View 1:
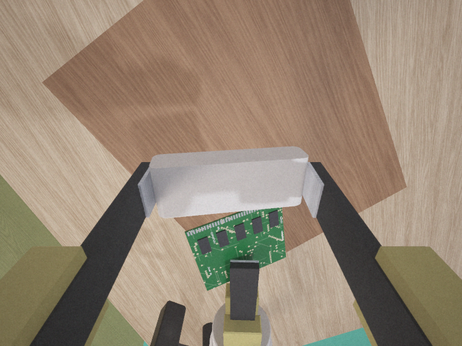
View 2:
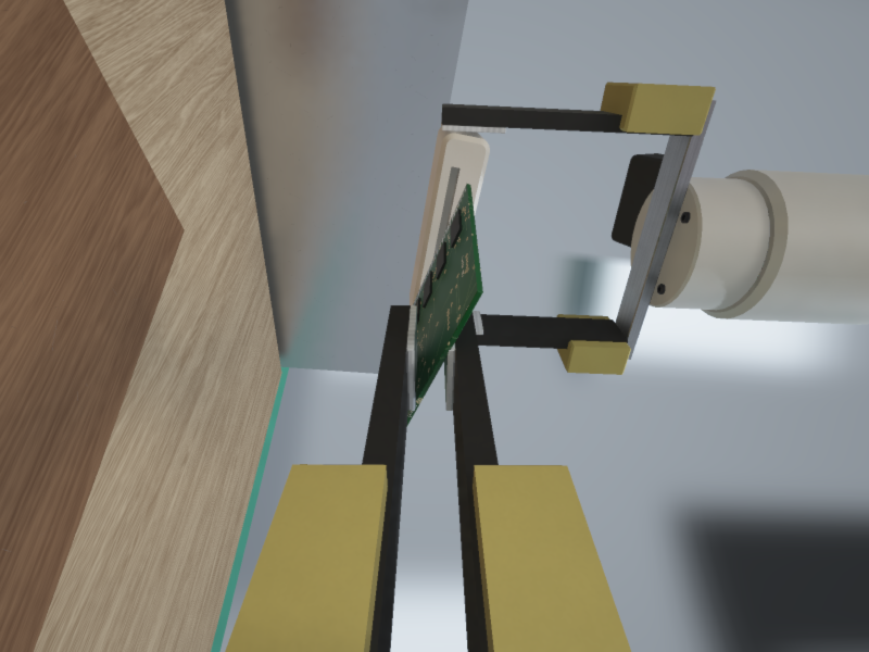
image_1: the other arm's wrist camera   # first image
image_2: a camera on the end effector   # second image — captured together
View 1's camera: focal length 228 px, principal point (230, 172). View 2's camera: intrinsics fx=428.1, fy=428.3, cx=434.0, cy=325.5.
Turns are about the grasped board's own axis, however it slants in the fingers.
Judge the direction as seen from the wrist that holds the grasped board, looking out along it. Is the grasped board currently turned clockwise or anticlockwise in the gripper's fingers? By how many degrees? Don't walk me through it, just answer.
20.4° clockwise
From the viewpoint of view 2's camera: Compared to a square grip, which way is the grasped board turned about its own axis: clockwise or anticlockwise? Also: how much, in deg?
20.4° clockwise
